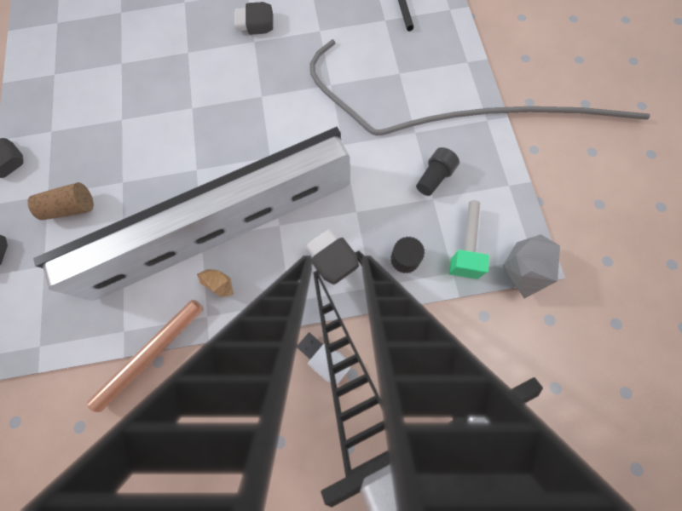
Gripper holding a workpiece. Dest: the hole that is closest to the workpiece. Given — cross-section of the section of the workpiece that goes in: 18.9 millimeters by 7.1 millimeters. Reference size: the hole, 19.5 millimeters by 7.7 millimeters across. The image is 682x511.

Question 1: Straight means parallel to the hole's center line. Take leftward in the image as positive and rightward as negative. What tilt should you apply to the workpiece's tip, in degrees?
-10.3°
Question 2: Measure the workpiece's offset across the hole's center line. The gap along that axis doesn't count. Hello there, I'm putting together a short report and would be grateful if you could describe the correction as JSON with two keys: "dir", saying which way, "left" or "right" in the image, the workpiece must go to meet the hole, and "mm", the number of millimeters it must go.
{"dir": "right", "mm": 5.2}
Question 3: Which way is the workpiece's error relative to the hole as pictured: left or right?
Left
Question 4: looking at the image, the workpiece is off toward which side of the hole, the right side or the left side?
the left side
